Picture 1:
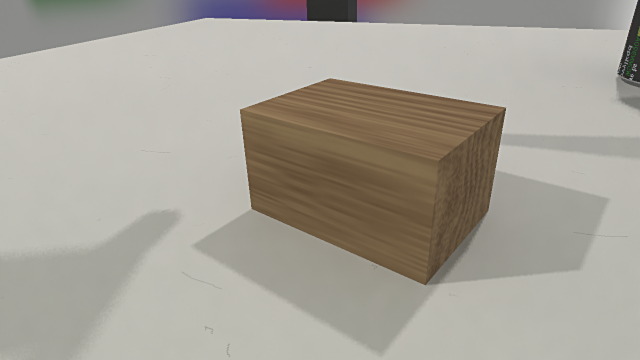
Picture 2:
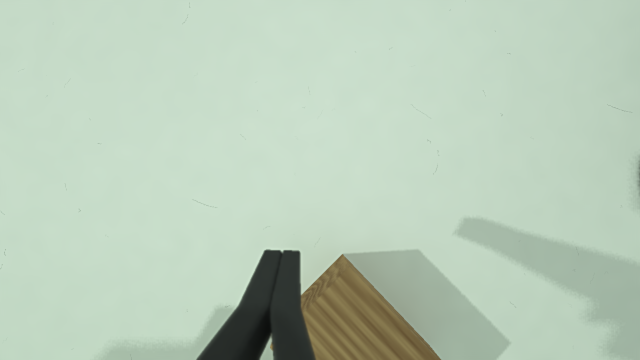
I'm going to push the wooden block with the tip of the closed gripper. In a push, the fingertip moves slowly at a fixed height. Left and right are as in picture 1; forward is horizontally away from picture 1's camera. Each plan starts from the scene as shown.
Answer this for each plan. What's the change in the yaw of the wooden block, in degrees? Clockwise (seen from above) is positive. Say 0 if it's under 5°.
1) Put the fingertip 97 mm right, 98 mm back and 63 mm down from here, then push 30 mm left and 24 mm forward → 0
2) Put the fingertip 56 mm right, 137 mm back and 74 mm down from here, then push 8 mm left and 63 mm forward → -20
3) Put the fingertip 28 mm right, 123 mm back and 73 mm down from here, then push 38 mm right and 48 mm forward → -31
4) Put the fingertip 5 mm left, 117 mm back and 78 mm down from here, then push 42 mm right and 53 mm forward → 0
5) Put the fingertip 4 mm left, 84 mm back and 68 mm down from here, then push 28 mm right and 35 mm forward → 25
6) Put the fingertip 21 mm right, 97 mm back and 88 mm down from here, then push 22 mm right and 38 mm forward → 0
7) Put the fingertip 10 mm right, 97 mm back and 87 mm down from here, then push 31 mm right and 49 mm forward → 21
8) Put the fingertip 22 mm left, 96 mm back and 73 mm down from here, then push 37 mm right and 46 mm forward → 20
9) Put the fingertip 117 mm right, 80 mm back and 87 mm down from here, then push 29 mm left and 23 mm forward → -9
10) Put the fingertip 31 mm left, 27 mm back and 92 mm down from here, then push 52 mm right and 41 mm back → -43
